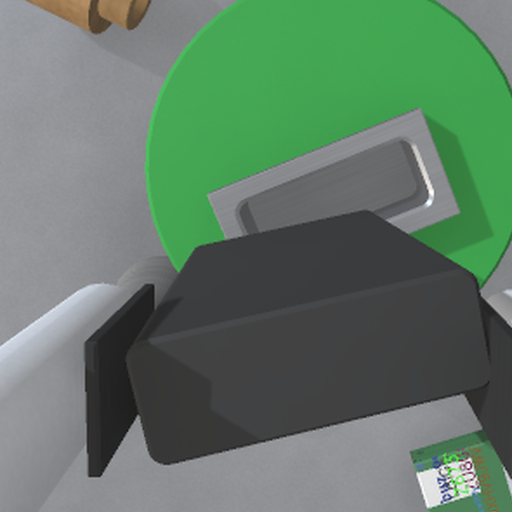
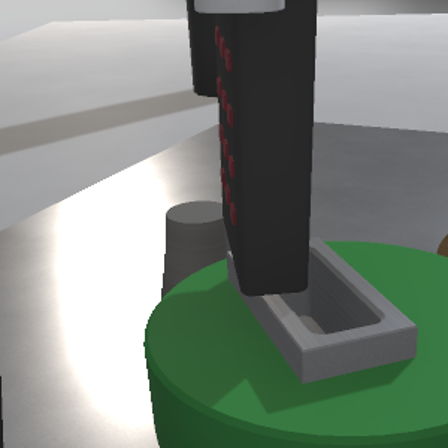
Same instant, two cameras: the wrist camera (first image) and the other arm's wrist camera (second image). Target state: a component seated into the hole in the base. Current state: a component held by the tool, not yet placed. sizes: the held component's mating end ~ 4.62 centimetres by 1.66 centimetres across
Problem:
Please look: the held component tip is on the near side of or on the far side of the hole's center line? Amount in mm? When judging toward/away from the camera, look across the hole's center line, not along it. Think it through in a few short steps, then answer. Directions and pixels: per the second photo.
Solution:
Tip at (261, 251), hole at (311, 284)
Gap along the axis ≈ 4.5 mm
Pushed straight in, it lands at (262, 266)
Its miss has a component of 19.4 px to the far side
Scale that way ≈ 1.64 px/mm
Offset = 19.4 / 1.64 = 11.8 mm
=> 11.8 mm to the far side
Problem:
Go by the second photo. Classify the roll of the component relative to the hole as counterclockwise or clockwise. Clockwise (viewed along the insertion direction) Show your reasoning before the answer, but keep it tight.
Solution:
Across its tip, its midline runs from (233, 253) to (289, 249)
Matched to the hole, that would run from (234, 255) to (288, 246)
So it's rolled about 10° clockwise
=> clockwise
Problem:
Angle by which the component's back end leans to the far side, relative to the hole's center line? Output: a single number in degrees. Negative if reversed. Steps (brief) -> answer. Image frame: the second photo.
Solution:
If it were straight, the component would be seen about 66° from end-on
It's seen about 62° from end-on
Its back end leans 66 - 62 = 4° to the near side, so its tip points to the far side
=> -4
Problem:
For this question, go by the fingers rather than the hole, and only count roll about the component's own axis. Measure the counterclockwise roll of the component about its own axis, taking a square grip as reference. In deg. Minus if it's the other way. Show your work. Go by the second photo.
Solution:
Across its tip, its midline runs from (233, 253) to (289, 249)
Square in the fingers, that would run from (233, 250) to (290, 252)
So it's rolled about 13° counterclockwise
=> 13
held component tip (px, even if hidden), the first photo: (289, 259)
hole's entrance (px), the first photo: (334, 204)
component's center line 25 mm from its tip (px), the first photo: (294, 279)
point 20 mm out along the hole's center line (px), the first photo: (337, 215)
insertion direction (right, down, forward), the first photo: [-0.02, -0.13, 0.99]
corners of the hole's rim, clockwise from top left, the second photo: (250, 255), (308, 245), (385, 319), (315, 334)
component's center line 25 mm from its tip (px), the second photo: (261, 162)
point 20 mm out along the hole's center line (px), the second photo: (311, 211)
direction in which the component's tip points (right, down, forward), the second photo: [-0.01, 0.85, 0.53]
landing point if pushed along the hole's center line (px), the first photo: (290, 256)
